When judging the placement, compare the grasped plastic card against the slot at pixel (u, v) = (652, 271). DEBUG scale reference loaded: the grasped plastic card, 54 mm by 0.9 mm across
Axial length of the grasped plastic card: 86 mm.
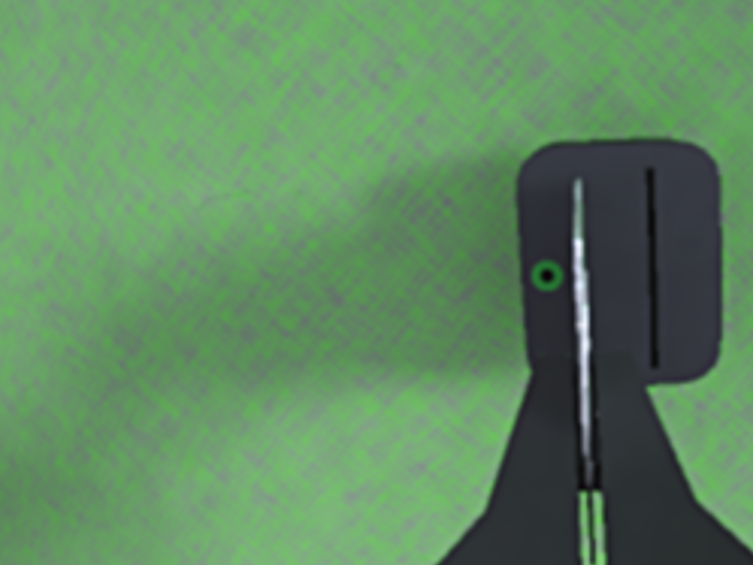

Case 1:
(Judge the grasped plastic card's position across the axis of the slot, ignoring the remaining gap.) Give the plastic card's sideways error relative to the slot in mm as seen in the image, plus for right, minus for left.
-18.6 mm
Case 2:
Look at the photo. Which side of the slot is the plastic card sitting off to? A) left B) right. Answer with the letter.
A
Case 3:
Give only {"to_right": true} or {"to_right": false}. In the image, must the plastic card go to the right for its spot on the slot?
{"to_right": true}
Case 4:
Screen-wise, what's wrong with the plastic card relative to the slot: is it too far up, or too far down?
It's too far down on the screen.
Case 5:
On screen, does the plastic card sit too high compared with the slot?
No
